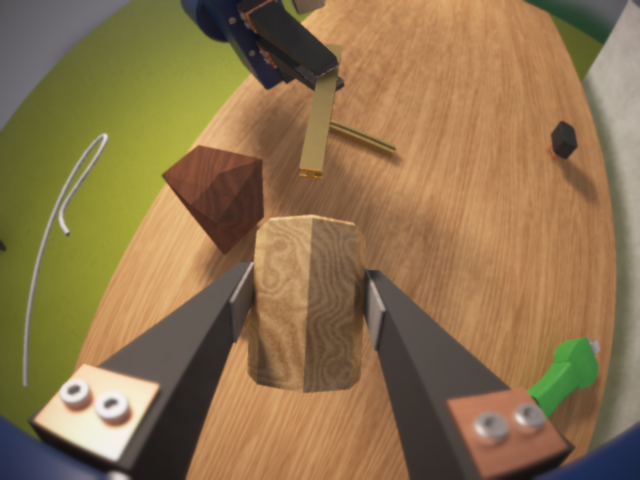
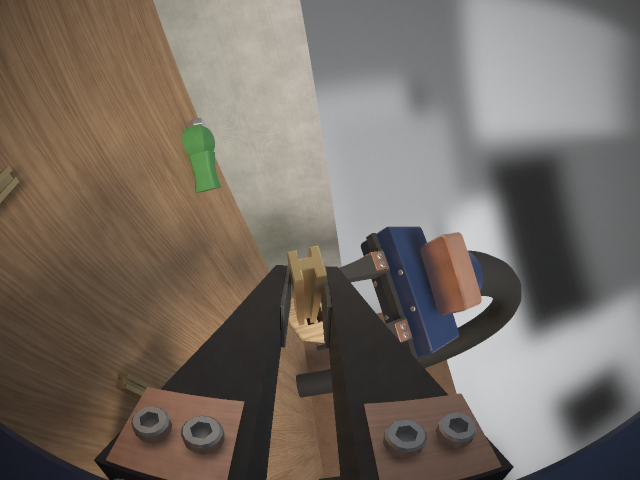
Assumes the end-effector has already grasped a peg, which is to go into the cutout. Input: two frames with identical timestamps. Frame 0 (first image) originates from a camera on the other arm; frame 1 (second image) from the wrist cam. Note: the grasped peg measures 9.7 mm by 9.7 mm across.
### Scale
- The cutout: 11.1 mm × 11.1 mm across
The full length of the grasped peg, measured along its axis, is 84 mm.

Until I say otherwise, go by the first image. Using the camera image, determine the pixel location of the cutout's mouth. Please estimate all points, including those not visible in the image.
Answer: [309, 232]
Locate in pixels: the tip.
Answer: [310, 174]
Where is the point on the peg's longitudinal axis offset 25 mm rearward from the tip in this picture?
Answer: [318, 128]
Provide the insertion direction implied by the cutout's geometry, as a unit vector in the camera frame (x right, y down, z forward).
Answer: [-0.05, 0.97, -0.24]
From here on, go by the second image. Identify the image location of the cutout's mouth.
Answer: [313, 314]
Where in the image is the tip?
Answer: [305, 315]
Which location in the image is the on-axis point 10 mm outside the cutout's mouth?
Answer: [314, 313]
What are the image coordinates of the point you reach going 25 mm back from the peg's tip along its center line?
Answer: [305, 306]
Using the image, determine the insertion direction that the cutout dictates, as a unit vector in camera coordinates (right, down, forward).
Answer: [-0.07, 0.34, 0.94]
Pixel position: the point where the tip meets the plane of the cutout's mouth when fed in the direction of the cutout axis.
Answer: [304, 319]
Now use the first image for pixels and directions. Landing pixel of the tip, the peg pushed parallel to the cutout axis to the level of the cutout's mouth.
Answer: [306, 237]
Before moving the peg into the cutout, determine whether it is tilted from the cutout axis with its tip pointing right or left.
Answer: Left
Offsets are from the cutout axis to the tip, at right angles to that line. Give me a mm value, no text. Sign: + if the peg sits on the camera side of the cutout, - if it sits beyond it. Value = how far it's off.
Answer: -6.9
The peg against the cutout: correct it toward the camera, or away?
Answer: toward the camera
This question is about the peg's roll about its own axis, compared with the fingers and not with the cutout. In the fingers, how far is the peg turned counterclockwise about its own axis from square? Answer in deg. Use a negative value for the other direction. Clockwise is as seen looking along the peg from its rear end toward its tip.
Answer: 15
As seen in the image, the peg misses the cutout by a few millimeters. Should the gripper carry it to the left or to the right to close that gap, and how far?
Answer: To the right, 1.2 mm
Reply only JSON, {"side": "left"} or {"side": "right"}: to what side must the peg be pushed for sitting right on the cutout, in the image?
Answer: {"side": "right"}
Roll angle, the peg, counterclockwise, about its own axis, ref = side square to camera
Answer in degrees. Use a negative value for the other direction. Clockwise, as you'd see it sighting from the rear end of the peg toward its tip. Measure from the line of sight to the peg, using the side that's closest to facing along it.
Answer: -5
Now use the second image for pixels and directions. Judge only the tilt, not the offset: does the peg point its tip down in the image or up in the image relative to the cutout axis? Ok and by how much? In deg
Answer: 5° down
